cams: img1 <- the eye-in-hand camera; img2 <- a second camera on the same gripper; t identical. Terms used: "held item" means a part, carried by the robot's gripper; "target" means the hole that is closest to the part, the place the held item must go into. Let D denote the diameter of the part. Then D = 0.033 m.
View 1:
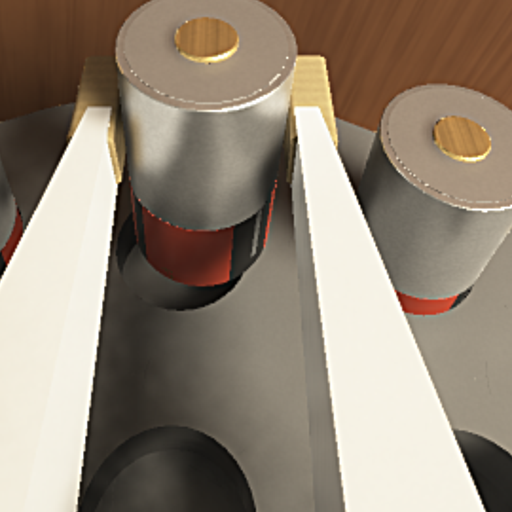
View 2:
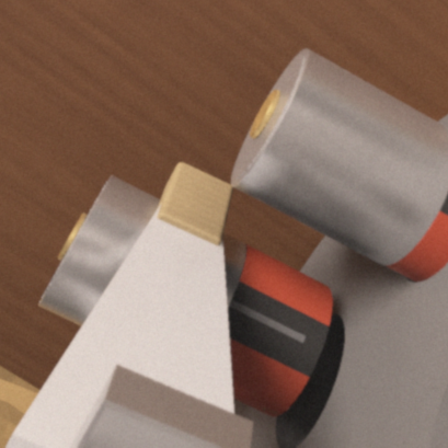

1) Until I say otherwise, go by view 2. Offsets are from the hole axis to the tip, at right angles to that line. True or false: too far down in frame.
False
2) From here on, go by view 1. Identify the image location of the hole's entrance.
(183, 245)
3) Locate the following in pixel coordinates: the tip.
(202, 223)
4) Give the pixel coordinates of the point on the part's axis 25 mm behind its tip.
(203, 162)
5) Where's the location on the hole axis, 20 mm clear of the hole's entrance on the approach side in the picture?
(182, 200)
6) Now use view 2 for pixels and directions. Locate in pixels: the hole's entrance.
(309, 379)
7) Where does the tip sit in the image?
(299, 348)
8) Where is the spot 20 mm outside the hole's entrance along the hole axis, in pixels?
(238, 344)
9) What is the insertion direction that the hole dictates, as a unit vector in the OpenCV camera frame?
[0.86, 0.49, 0.15]
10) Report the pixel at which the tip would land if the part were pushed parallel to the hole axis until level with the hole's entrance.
(319, 358)
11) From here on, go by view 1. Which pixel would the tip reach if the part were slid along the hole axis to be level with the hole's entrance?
(201, 235)
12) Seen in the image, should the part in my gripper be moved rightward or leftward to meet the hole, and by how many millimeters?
Leftward, 4.7 mm
